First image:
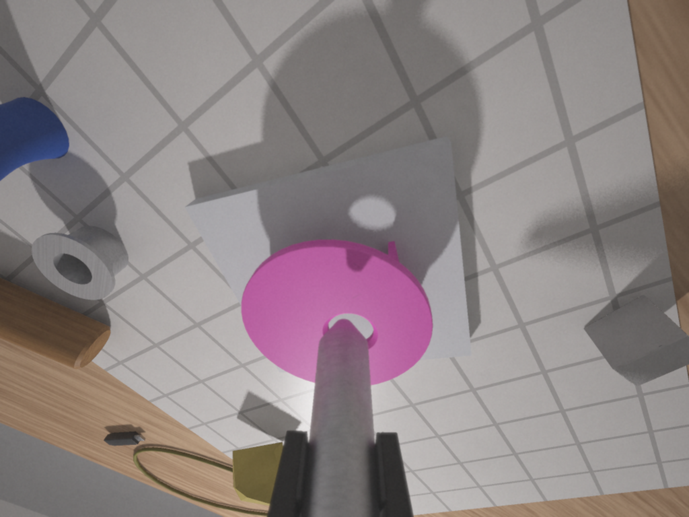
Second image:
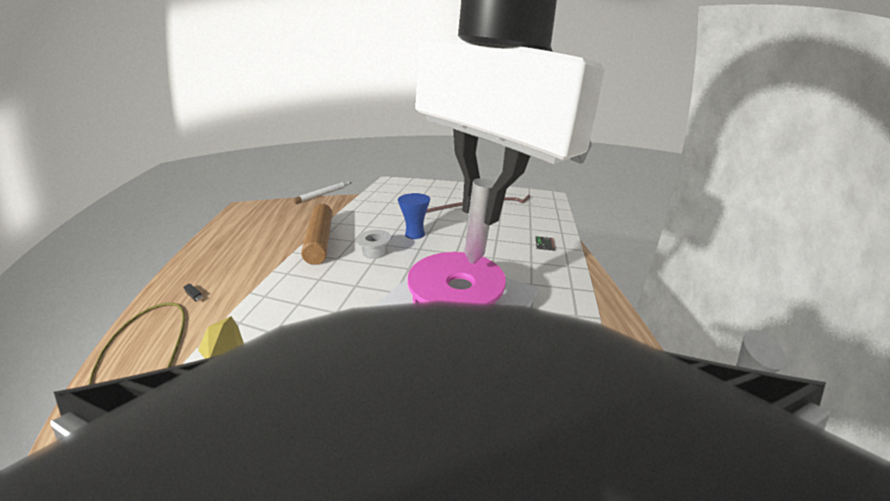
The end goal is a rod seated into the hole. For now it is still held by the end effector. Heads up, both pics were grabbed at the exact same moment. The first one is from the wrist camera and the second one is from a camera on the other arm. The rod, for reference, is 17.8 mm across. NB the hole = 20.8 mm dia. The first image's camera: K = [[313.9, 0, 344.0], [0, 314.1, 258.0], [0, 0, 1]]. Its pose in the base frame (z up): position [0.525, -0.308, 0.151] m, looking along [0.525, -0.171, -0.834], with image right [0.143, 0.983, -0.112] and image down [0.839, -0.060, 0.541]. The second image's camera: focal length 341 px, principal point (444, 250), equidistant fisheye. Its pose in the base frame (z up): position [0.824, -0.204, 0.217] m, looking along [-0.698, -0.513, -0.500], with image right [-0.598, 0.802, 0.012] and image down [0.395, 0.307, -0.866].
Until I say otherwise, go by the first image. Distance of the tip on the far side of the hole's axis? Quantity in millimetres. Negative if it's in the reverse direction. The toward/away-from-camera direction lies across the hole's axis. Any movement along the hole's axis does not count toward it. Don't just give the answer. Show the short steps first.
The first image: tip at (343, 324), hole at (349, 334)
The second image: tip at (472, 261), hole at (460, 280)
Let g be the gap along the axis, d the offset away from the first image's camera, and s the offset to the right in the first image
s ≈ -3.1 mm
In the first image it looks -3.1 mm out along the axis: 0.73 g + 0.69 d + 0.01 s = -3.1
In the second image it looks 16.8 mm out along the axis: 0.82 g - 0.39 d - 0.42 s = 16.8
Solving: g = 11.2 mm, d = -16.3 mm
So: -16.3
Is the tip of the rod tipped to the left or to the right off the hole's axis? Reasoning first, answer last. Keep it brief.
Tip at (343, 324)
50 mm back along its center line: (341, 467)
If it were straight, that would be at (321, 466)
The difference has a component of 20.2 px to the right
At about 3.95 px/mm, that's 20.2 / 3.95 = 5.1 mm
Its rear end leans asin(5.1 / 50) = 6° that way, so its tip points to the left
So: Left
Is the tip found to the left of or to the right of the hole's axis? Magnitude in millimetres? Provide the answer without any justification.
Left, 3.1 mm
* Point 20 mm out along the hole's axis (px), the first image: (345, 372)
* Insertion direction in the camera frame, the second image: [-0.01, 0.87, 0.50]
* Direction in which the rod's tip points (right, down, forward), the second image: [-0.08, 0.82, 0.56]
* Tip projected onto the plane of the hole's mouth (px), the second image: (472, 272)
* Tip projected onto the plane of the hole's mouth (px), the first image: (346, 305)
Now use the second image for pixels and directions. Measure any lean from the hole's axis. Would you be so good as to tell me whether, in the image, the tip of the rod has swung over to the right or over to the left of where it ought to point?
It has swung 4° over to the left.
